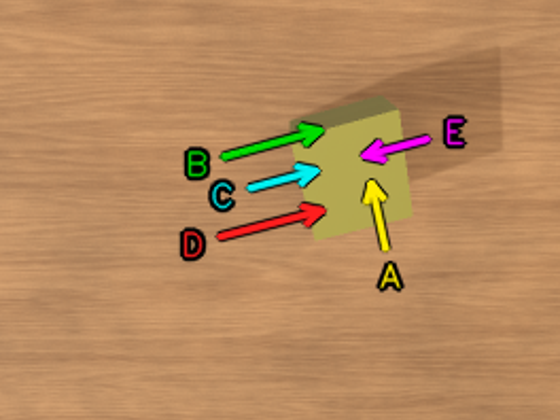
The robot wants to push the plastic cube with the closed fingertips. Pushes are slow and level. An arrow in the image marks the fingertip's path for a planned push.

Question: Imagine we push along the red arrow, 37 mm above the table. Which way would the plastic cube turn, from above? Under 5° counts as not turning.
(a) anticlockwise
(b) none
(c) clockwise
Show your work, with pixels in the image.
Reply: The push goes from (220, 236) to (321, 210).
In the image, it goes mostly right.
The center of mass is at (348, 166). Projected to the push's height, it's at (352, 176).
The push's line passes below the center of mass.
Pushing right, below the center of mass, turns it counterclockwise.
Answer: a
